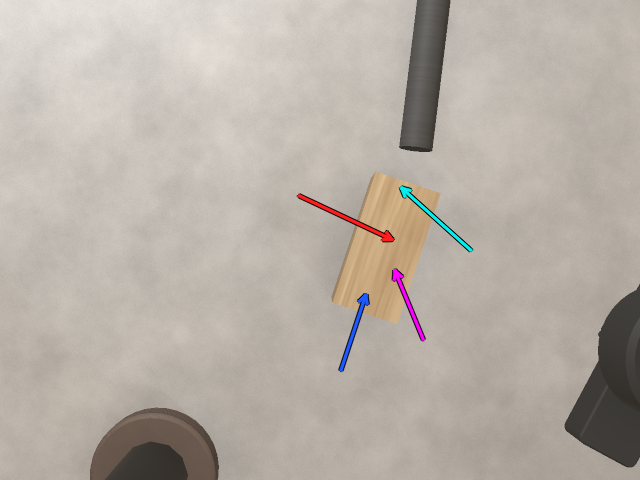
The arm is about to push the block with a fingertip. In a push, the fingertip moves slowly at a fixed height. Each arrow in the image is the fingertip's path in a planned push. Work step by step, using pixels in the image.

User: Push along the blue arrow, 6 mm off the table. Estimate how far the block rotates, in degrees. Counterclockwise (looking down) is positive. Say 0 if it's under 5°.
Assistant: Center of mass: (383, 247)
Path: (340, 370) to (365, 294)
The line of the push goes through the center of mass.
That leaves almost no lever to turn it.
Answer: 0
